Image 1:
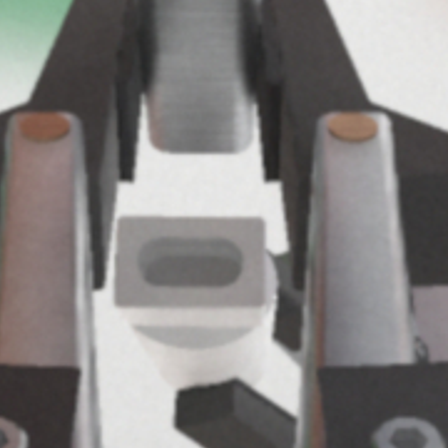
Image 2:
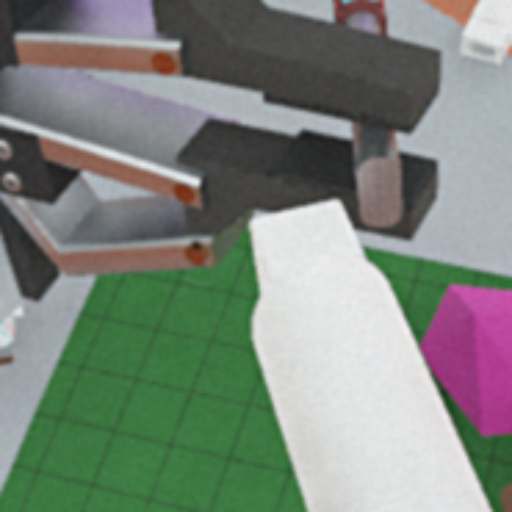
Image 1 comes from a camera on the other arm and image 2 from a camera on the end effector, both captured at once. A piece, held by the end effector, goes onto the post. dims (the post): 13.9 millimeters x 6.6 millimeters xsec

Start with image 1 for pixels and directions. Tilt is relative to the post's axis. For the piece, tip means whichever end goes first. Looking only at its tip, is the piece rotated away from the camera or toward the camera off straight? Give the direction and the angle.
Toward the camera, 12°
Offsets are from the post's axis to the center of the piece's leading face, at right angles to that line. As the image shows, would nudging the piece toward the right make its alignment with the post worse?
No
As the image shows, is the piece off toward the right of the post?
No
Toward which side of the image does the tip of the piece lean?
Left
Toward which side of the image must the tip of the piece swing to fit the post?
Right
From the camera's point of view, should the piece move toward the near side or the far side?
Toward the far side.
